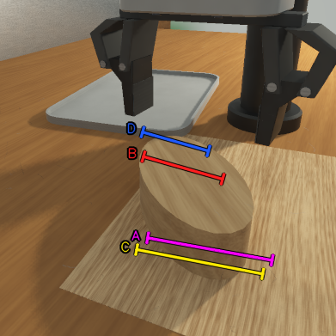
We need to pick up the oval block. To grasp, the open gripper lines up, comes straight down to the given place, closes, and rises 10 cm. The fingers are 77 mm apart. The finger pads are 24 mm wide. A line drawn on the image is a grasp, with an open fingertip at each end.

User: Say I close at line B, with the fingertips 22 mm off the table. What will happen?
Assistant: A finger hits the oval block on the way in.
